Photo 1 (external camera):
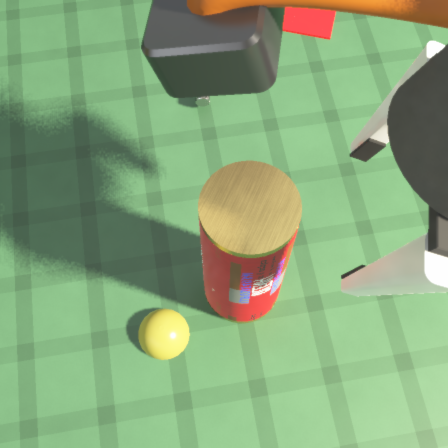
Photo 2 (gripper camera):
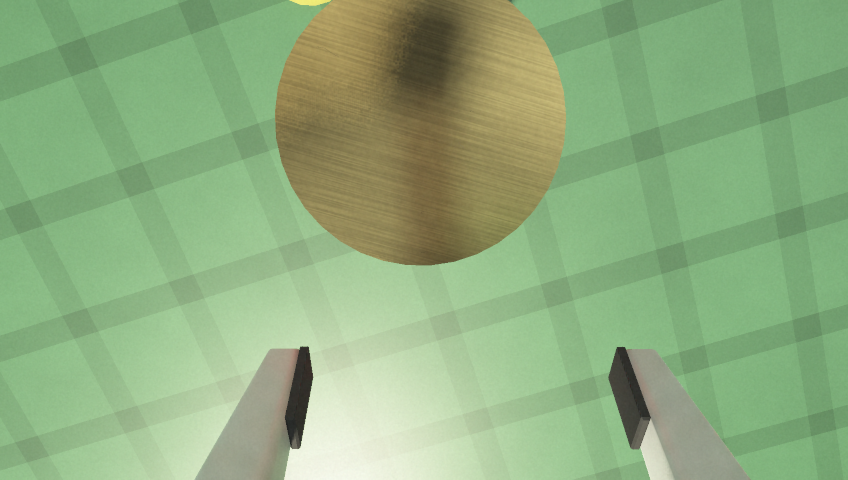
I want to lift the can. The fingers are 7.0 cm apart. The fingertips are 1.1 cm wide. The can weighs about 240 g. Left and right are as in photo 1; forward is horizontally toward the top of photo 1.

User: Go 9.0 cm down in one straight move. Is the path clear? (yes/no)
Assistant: yes
